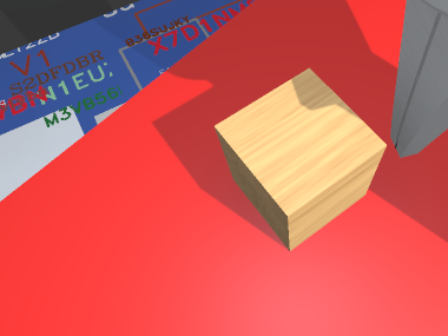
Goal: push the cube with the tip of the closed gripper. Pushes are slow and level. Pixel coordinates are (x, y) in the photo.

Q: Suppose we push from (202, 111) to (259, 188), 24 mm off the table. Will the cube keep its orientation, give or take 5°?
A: No
